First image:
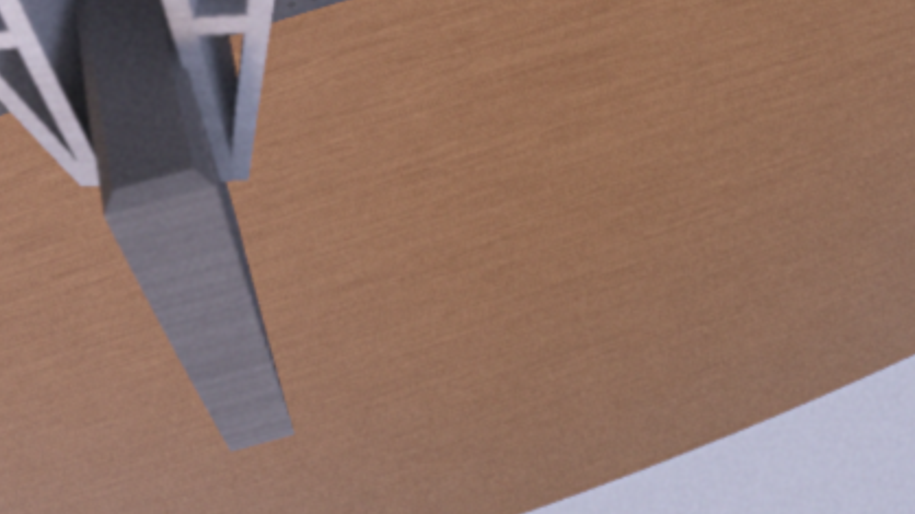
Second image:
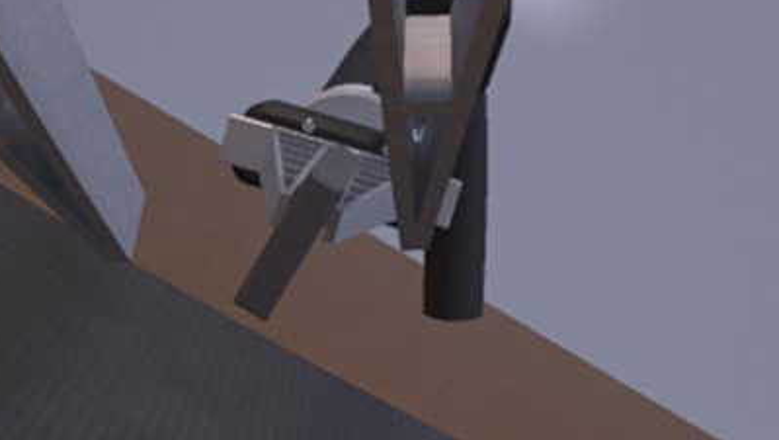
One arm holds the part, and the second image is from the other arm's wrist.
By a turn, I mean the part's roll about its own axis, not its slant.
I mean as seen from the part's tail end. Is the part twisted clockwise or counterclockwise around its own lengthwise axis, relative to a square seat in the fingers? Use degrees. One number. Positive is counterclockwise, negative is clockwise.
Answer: +15
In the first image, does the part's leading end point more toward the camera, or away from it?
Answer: away
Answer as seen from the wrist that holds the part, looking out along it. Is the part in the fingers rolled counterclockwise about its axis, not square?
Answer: yes
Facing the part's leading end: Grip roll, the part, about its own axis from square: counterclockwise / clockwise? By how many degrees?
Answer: clockwise, 15 degrees
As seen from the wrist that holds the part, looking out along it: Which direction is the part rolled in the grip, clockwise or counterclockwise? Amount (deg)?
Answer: counterclockwise, 15 degrees
